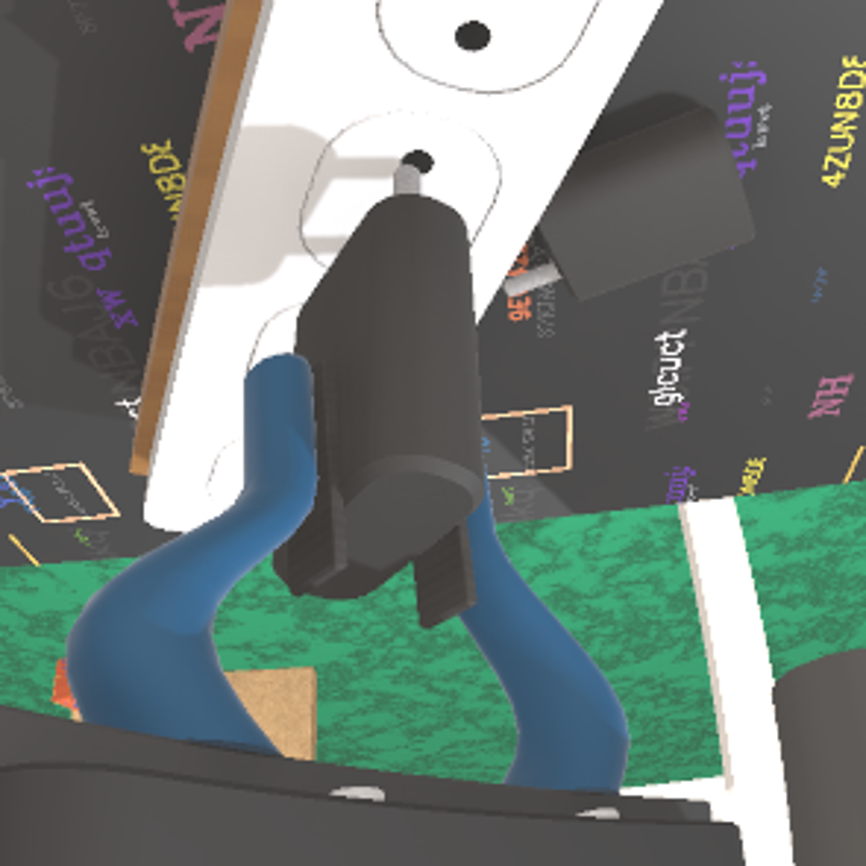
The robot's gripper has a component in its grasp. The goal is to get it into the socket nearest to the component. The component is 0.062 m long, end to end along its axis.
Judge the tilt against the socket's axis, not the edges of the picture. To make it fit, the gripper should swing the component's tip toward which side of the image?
Left
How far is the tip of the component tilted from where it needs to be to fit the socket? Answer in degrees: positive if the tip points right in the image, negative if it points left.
+3.2°
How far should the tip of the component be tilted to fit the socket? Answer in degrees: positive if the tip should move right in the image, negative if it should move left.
-3.2°
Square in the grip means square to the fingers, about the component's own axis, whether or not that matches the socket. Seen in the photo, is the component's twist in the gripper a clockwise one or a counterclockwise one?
It's a counterclockwise twist.
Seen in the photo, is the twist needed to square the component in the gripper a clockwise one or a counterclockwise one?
It's a clockwise twist.
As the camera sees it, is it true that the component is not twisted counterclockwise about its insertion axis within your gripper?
No
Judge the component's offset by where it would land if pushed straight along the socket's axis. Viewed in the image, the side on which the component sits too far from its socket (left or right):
Left
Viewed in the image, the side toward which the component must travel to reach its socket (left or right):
Right
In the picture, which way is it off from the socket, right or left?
left
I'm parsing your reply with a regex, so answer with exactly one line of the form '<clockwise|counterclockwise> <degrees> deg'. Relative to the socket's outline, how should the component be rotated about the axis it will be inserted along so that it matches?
counterclockwise 9.9 deg
